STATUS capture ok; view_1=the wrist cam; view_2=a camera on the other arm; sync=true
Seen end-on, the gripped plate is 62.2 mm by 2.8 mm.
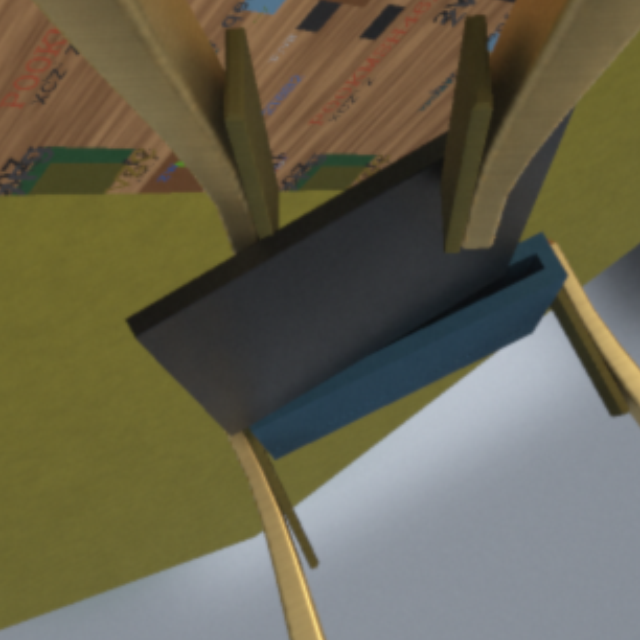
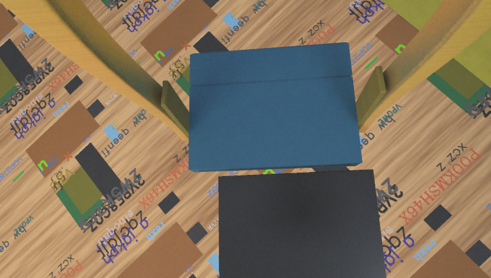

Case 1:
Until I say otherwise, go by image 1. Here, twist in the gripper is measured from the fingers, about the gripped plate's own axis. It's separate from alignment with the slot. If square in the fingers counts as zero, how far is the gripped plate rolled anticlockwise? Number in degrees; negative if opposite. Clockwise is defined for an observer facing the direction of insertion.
30
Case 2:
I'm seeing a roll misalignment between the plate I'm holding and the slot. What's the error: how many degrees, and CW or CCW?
5° CCW
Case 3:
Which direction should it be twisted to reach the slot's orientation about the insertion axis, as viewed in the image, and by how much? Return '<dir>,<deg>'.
clockwise,5
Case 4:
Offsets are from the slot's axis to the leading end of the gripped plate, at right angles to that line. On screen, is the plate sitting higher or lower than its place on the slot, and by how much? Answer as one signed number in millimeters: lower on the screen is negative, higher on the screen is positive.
-4 mm
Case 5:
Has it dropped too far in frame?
Yes
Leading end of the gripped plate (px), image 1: [365, 349]
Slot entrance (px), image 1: [398, 330]
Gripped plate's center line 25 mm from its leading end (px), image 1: [364, 319]
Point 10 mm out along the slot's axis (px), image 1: [399, 318]
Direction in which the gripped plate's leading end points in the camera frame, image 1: [0.11, 0.28, 0.95]
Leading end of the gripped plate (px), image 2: [292, 173]
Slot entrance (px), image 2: [273, 167]
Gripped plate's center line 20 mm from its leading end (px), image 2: [295, 223]
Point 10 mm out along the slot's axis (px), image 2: [274, 192]
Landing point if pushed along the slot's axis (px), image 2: [292, 166]
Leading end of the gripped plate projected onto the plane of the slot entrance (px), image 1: [365, 352]
